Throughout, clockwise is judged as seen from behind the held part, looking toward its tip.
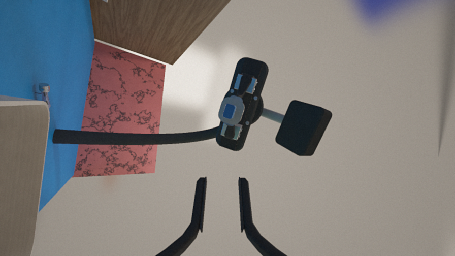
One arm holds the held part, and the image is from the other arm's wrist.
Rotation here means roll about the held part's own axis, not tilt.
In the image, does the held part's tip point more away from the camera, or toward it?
toward
